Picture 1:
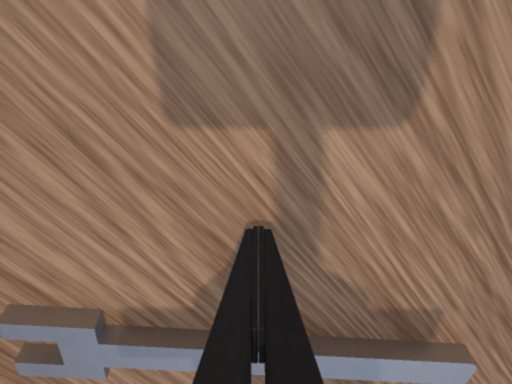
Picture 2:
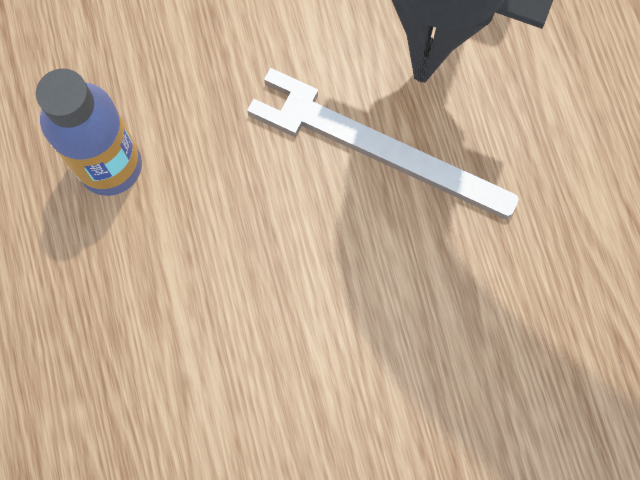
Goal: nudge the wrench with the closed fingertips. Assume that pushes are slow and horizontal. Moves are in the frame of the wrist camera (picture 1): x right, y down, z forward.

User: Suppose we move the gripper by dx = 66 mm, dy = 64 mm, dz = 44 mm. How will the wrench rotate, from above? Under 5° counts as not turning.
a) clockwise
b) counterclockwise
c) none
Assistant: a

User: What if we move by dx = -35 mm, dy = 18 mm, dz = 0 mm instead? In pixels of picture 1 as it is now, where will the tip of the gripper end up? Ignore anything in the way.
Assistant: (152, 298)

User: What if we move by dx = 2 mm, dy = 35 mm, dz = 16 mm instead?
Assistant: (263, 332)

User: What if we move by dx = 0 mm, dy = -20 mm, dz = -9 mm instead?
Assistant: (258, 179)
